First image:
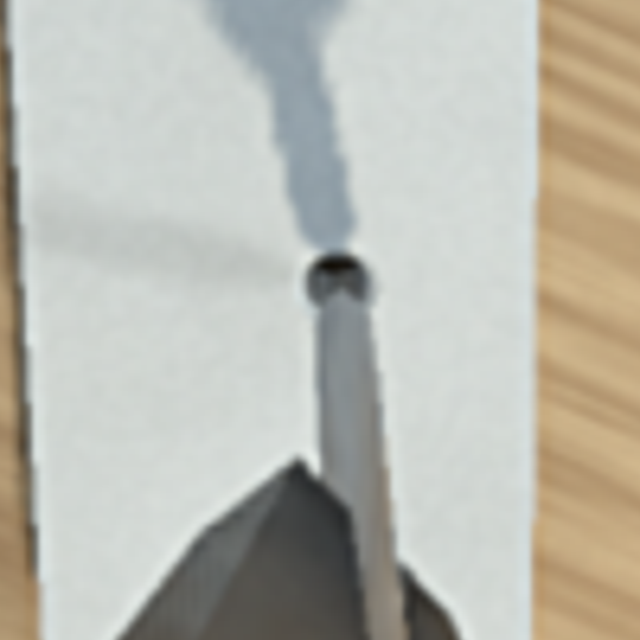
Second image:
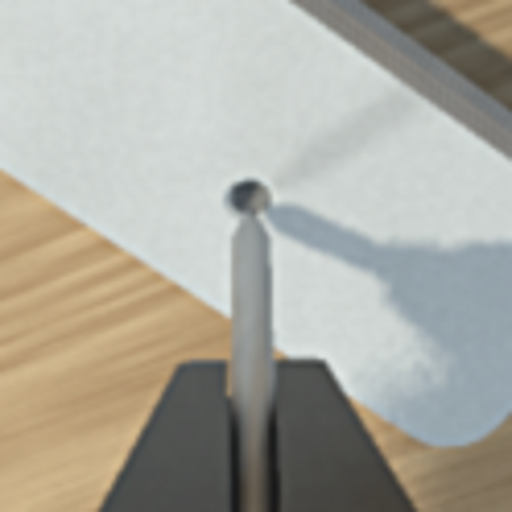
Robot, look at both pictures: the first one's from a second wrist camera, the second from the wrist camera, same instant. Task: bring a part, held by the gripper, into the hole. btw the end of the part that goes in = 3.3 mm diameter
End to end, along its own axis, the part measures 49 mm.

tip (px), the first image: (340, 292)
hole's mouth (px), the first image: (336, 286)
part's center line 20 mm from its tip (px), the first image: (353, 456)
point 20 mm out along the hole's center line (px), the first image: (349, 446)
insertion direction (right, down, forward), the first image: [-0.04, -0.34, 0.94]
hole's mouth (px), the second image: (250, 200)
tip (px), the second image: (250, 209)
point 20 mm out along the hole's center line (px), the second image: (253, 335)
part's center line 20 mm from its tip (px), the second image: (252, 345)
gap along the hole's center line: 0.0011 m
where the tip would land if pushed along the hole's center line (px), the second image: (250, 202)
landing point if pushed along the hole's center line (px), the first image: (339, 284)
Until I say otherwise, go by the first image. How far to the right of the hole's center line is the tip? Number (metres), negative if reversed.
0.0002
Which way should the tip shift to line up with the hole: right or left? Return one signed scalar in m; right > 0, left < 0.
-0.0002
